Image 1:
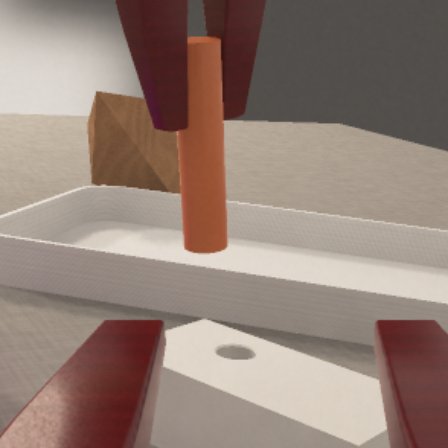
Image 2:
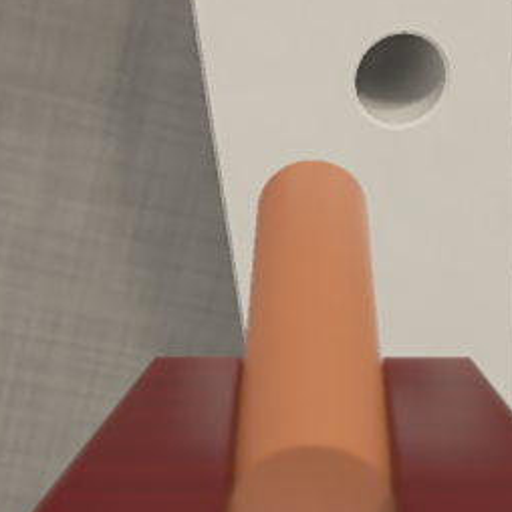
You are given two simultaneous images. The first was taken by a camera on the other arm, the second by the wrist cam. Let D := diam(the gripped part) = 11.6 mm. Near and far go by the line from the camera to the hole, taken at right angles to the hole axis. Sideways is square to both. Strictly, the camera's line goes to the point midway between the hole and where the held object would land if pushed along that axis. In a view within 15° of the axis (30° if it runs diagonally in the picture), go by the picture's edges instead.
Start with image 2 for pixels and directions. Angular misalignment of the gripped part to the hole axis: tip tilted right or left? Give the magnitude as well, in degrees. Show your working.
Tip at (312, 212)
50 mm back along its center line: (312, 502)
If it were straight, that would be at (411, 498)
The difference has a component of 89.1 px left
At about 13.84 px/mm, that's 89.1 / 13.84 = 6.4 mm
Its rear end leans asin(6.4 / 50) = 7° that way, so its tip points right
Answer: 7° right

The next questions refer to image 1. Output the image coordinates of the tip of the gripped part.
(205, 245)

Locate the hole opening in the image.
(236, 351)

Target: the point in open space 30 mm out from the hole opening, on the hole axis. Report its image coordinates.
(243, 251)

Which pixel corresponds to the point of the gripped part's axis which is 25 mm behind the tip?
(201, 150)

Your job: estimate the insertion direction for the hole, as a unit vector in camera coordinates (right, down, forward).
[-0.09, 0.93, 0.37]

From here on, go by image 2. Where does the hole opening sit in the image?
(401, 81)

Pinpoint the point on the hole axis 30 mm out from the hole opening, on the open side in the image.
(457, 171)

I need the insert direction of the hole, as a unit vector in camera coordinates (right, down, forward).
[-0.14, -0.55, 0.82]

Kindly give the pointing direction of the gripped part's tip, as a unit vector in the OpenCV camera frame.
[0.00, -0.55, 0.83]

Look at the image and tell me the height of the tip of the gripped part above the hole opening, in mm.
34.0

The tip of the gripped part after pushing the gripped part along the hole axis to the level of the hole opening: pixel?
(274, 101)

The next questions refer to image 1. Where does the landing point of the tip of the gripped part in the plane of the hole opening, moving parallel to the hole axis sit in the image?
(198, 365)
